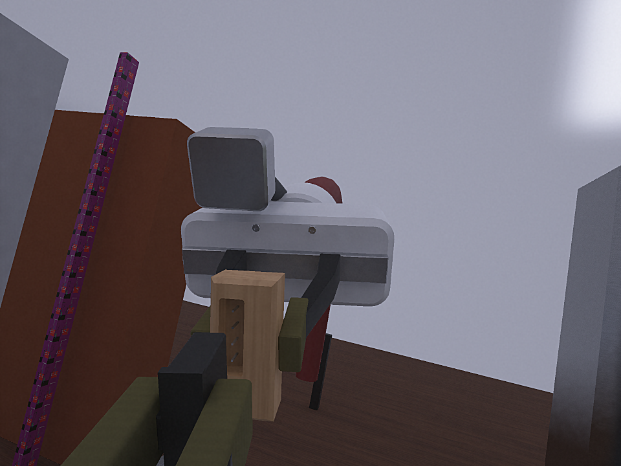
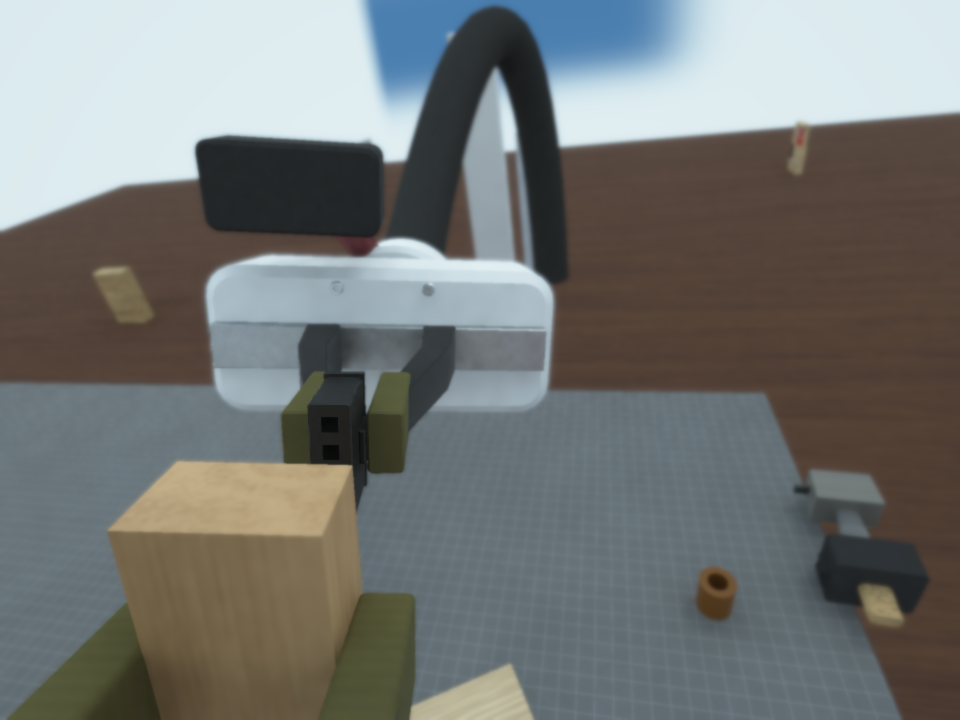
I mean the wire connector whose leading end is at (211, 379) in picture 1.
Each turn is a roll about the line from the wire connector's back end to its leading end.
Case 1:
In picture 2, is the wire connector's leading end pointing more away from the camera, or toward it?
Toward
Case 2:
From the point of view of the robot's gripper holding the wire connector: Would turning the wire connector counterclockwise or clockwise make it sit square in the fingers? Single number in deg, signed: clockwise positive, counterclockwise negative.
0
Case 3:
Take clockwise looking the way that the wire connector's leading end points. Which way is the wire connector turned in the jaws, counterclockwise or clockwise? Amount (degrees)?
0°
